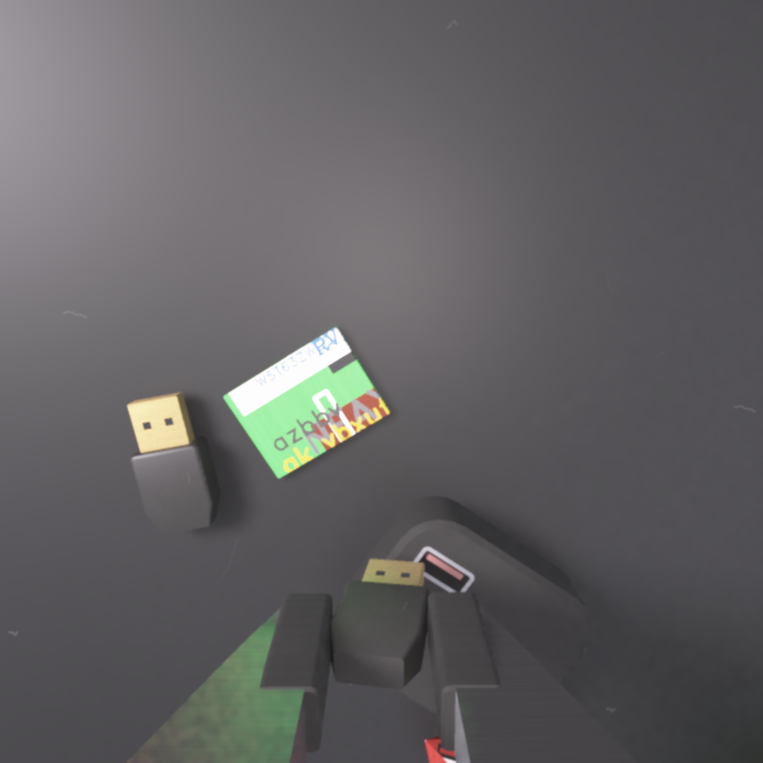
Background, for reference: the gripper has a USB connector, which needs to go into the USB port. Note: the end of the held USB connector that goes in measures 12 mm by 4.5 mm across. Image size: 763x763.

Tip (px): (396, 569)
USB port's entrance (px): (443, 571)
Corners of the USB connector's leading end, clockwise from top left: (369, 558), (424, 562), (424, 580), (370, 576)
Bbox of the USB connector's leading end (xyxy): [369, 558, 424, 580]
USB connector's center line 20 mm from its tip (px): (381, 625)
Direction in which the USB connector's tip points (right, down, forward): [0.17, -0.28, 0.94]
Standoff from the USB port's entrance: 5.6 mm
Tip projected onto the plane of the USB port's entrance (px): (396, 557)
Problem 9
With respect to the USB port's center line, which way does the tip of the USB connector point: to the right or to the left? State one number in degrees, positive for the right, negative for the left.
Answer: 10
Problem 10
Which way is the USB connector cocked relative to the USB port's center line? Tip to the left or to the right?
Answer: Right
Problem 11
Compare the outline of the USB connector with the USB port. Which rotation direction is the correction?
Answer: Clockwise
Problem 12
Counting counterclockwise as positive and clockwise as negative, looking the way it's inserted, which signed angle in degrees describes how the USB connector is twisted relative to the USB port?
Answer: 35°
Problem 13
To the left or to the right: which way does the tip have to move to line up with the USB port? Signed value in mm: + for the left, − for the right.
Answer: -10.2
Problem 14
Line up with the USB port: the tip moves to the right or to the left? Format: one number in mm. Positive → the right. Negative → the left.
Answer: 10.2
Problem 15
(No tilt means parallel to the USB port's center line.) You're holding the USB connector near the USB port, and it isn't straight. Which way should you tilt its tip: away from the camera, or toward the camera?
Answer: away
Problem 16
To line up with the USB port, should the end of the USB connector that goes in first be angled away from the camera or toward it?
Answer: away
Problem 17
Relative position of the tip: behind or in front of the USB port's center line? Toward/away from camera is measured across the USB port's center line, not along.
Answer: In front
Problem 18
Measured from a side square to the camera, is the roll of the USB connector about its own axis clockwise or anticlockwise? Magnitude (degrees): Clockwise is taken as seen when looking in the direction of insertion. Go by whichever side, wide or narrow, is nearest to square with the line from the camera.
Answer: 14° anticlockwise
